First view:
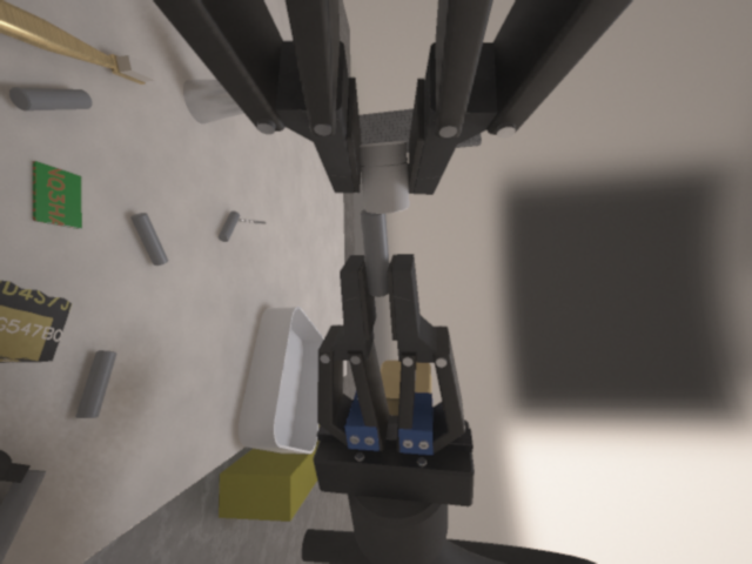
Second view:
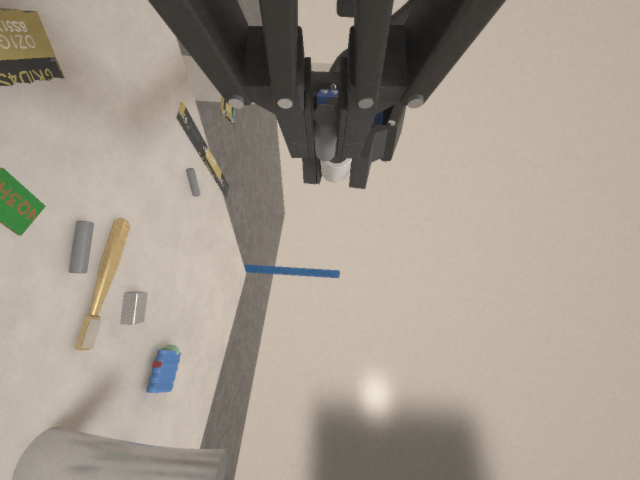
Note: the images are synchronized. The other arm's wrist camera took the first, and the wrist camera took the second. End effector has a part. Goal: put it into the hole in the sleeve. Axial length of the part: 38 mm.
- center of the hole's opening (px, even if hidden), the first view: (387, 208)
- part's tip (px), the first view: (372, 210)
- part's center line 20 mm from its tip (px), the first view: (376, 255)
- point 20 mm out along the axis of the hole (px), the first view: (390, 254)
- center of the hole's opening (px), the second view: (336, 152)
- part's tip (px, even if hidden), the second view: (325, 152)
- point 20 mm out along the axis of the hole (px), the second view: (338, 133)
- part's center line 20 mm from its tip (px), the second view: (325, 135)
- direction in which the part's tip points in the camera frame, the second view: [0.02, 0.10, 0.99]
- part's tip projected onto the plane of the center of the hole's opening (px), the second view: (325, 153)
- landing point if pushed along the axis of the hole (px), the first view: (372, 208)
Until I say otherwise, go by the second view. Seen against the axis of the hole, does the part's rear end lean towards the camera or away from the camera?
towards
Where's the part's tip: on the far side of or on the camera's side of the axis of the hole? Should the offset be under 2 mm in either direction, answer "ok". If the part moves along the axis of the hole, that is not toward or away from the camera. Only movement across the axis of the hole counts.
ok
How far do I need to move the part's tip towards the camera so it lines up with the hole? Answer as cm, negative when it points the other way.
-0.1
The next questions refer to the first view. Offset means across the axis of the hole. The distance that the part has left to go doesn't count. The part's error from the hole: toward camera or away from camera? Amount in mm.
Away from camera, 2 mm.
